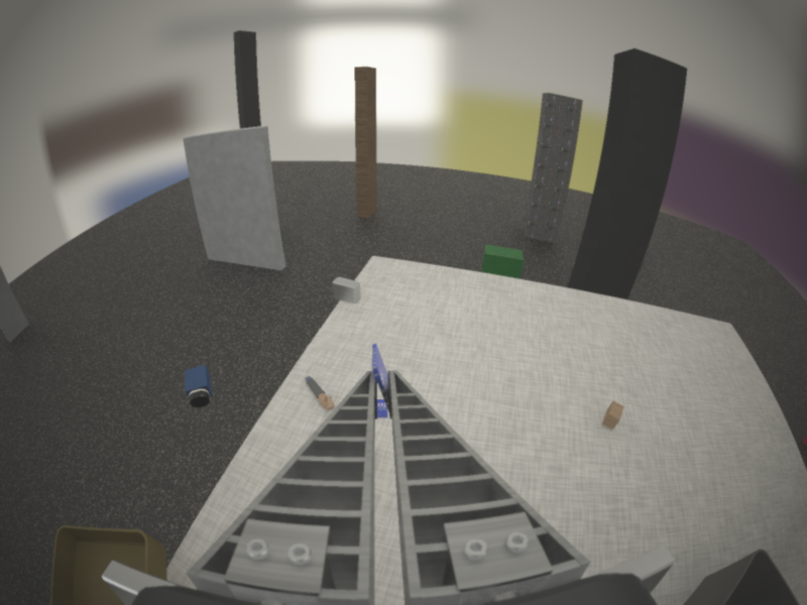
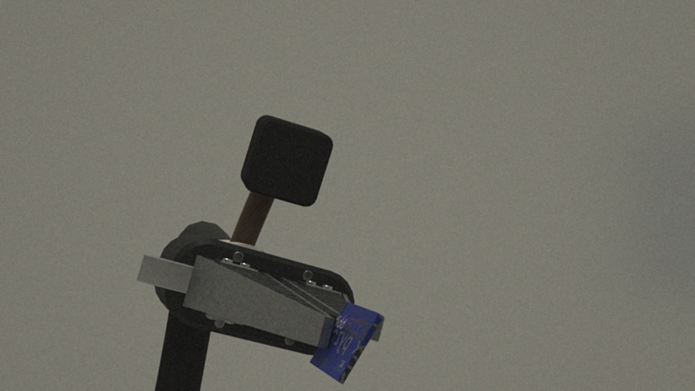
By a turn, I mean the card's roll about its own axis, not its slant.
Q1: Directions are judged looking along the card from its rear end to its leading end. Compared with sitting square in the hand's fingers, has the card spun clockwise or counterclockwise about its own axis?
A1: counterclockwise
